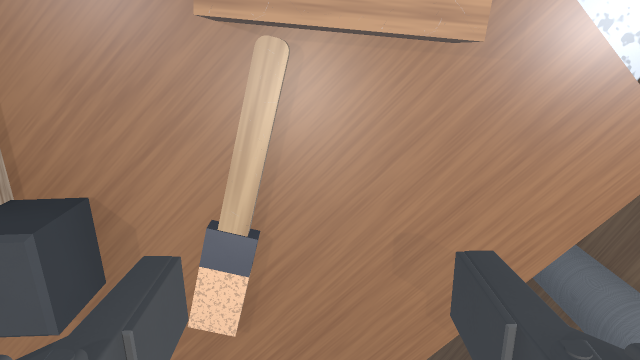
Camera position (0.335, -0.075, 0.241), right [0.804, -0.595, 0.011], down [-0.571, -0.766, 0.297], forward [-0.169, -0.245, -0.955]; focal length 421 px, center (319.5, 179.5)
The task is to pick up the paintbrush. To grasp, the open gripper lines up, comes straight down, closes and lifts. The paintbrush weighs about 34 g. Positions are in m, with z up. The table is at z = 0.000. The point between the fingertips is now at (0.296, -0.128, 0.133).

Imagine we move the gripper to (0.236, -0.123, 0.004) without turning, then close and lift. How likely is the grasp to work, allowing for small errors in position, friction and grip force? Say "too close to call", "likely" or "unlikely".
likely

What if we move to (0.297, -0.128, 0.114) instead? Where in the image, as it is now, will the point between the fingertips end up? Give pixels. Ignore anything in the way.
(320, 255)

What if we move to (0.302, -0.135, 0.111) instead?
(343, 257)

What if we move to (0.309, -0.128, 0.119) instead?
(350, 238)
